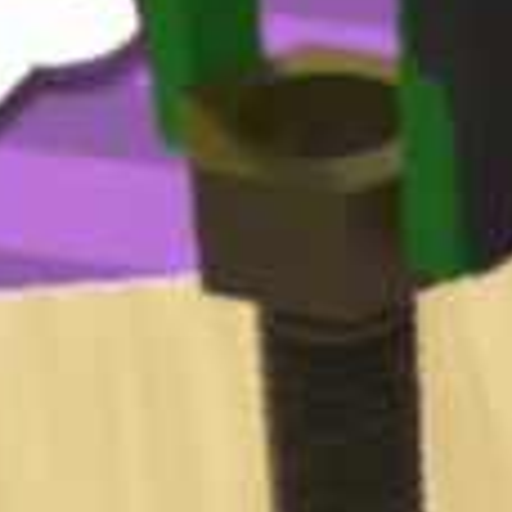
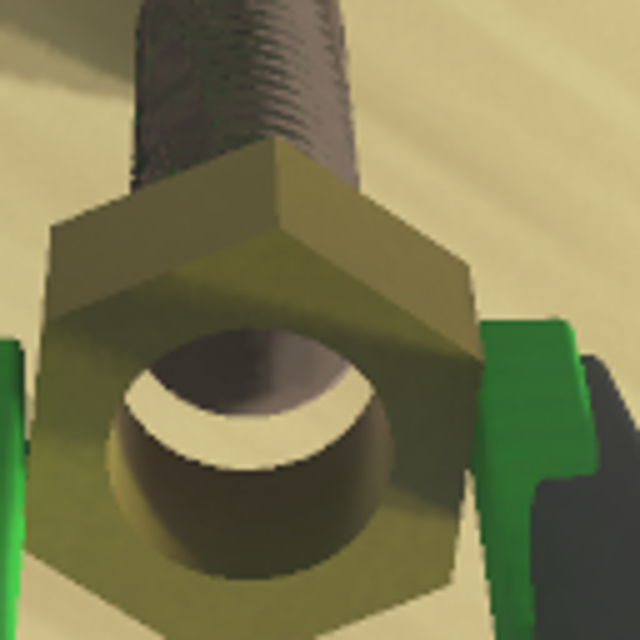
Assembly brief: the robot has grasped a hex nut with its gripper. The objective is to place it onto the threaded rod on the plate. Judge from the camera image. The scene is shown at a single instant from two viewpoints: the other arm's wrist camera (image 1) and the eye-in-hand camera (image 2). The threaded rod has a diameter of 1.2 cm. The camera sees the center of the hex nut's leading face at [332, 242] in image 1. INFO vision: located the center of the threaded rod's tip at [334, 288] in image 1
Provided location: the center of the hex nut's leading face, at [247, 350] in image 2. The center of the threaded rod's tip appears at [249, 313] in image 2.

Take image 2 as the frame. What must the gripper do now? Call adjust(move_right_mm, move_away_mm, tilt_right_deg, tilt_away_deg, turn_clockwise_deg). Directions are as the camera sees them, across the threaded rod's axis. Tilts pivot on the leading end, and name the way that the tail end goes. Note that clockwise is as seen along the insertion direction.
adjust(0.1, 0.0, 0, 0, 0)
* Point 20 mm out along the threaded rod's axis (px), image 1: [319, 34]
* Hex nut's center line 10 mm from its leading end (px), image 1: [325, 116]
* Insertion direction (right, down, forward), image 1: [-0.03, 0.80, 0.60]
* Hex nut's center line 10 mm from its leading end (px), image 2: [250, 454]
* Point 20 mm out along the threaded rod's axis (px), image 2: [255, 524]
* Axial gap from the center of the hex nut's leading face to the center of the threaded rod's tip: 4 mm
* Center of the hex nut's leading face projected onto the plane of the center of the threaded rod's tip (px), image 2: [246, 312]
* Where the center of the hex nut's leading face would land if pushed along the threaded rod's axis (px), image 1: [335, 289]
